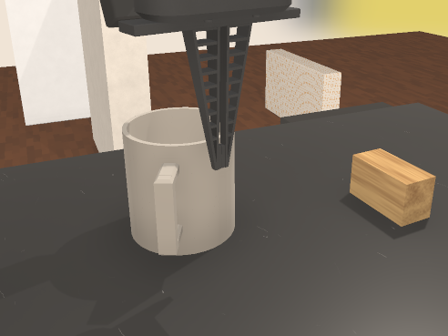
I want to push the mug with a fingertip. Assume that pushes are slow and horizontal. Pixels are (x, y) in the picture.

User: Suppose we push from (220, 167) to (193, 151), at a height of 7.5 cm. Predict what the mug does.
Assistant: It slides along with almost no turn.
